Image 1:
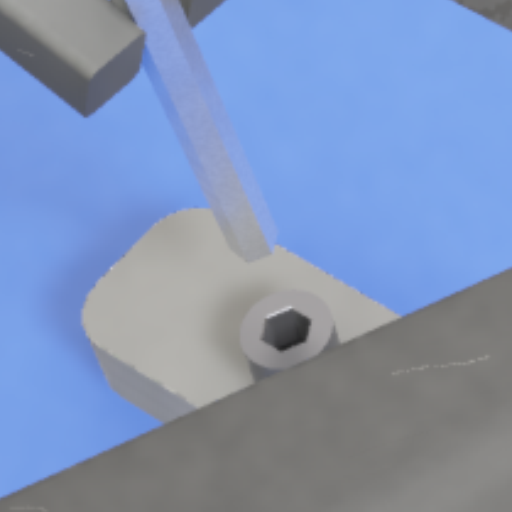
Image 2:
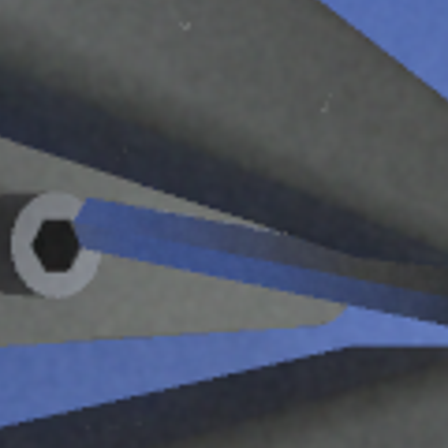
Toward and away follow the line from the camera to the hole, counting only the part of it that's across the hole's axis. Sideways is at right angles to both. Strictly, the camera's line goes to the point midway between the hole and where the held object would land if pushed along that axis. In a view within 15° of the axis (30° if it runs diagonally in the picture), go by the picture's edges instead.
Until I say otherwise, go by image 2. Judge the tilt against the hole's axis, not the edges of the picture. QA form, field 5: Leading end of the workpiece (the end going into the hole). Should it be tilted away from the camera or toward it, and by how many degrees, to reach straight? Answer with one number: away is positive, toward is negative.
6°
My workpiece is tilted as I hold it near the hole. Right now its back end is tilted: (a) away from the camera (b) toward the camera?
a
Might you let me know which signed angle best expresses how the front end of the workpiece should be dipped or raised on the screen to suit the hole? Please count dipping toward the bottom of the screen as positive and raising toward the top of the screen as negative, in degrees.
+7°
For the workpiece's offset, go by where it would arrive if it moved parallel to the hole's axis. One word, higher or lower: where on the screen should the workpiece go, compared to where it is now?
lower
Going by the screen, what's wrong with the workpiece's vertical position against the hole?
It's high
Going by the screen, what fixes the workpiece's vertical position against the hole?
Bring it lower
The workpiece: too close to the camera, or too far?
Too close
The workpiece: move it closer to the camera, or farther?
Farther
